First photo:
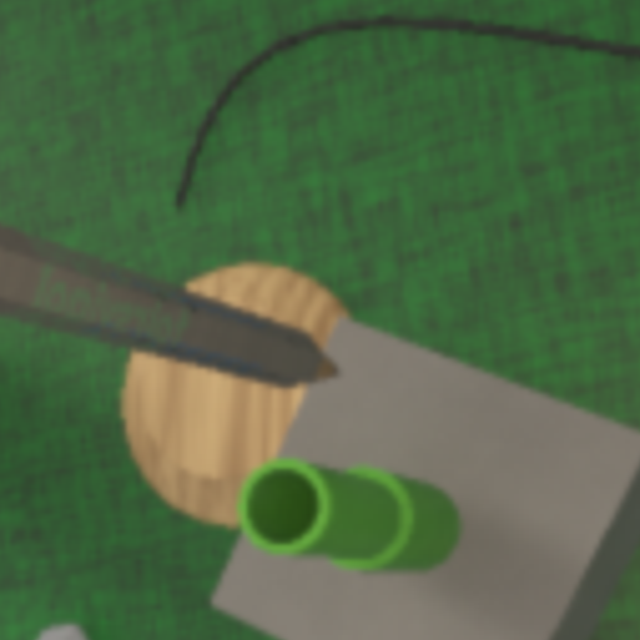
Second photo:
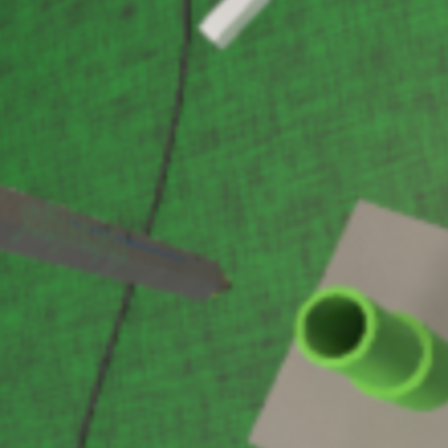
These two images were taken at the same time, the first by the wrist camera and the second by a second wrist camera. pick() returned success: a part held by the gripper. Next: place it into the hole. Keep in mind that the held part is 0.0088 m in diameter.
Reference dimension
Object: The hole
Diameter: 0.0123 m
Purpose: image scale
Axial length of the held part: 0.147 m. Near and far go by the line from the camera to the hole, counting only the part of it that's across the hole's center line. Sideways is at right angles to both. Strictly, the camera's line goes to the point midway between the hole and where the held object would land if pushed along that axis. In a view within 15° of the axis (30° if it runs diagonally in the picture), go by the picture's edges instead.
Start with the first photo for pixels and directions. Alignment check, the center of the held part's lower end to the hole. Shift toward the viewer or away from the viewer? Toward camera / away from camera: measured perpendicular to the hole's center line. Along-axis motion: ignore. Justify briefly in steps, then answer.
The first photo: leading end at [338, 373], hole at [282, 506]
The second photo: leading end at [230, 286], hole at [334, 326]
Let g be the gap along the axis, d the offset away from the first photo's camera, and s the offset downward in the first photo
s ≈ -22.4 mm
In the first photo it looks -4.9 mm out along the axis: 0.34 g + 0.93 d + 0.14 s = -4.9
In the second photo it looks 21.5 mm out along the axis: 0.31 g - 0.2 d - 0.93 s = 21.5
Solving: g = 0.8 mm, d = -2.2 mm
Answer: Away
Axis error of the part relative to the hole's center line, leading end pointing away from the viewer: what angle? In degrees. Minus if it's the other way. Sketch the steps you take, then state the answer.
If it were straight, the part would be seen about 19° from end-on
It's seen about 23° from end-on
Its back end leans 23 - 19 = 4° away from the viewer, so its leading end points toward the viewer
Answer: -4
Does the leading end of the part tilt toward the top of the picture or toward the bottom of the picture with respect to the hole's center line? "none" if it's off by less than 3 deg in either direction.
none
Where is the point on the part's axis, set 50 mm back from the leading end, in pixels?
[187, 327]
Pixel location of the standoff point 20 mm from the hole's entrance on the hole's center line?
[236, 499]
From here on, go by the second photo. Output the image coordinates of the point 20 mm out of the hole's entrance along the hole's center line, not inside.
[302, 309]
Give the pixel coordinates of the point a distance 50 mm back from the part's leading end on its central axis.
[123, 254]
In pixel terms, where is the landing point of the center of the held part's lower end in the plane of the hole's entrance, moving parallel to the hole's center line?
[232, 287]
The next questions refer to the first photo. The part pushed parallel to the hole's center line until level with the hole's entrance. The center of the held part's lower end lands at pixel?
[339, 374]
